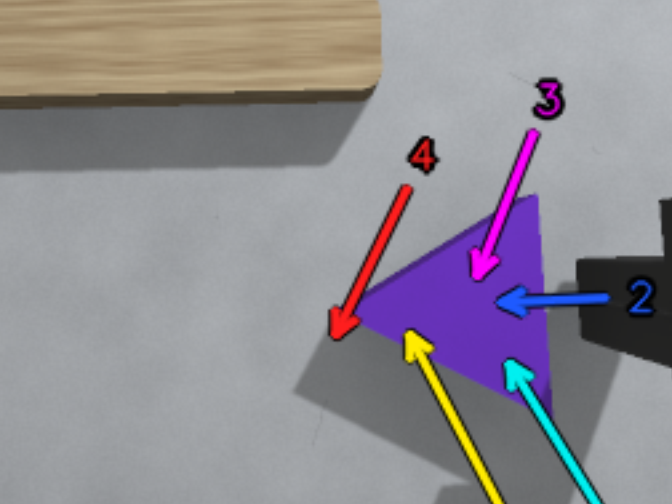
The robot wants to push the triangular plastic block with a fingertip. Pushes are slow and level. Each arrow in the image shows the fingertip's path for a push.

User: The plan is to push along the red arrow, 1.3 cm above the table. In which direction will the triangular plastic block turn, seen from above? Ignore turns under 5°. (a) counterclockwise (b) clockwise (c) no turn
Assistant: a
